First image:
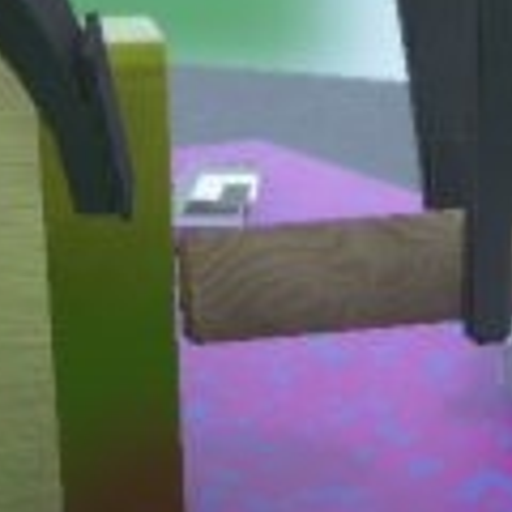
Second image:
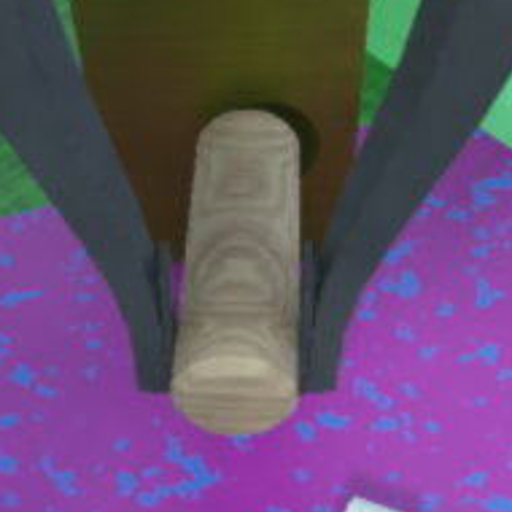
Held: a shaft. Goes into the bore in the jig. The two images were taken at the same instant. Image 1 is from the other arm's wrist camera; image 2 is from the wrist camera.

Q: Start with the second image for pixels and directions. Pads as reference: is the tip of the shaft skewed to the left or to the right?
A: Right

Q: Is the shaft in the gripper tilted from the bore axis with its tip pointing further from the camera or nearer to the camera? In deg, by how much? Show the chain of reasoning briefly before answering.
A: Tip at [248, 146]
50 mm back along its center line: [238, 328]
If it were straight, that would be at [250, 334]
The difference has a component of 5.9 px nearer to the camera
At about 3.56 px/mm, that's 5.9 / 3.56 = 1.7 mm
Its rear end leans asin(1.7 / 50) = 2° that way, so its tip points further from the camera
Final answer: 2° further

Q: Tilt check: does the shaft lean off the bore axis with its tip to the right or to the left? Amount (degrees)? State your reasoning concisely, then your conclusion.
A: Tip at [248, 146]
50 mm back along its center line: [238, 328]
If it were straight, that would be at [250, 334]
The difference has a component of 12.2 px to the left
At about 5.66 px/mm, that's 12.2 / 5.66 = 2.2 mm
Its rear end leans asin(2.2 / 50) = 3° that way, so its tip points to the right
Final answer: 3° right
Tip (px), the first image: [178, 288]
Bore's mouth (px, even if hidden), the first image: [164, 295]
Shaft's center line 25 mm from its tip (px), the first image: [313, 277]
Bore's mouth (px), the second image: [265, 146]
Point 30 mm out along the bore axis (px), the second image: [267, 250]
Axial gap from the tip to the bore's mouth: 2.5 mm
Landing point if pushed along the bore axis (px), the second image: [248, 138]
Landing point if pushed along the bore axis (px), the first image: [165, 289]
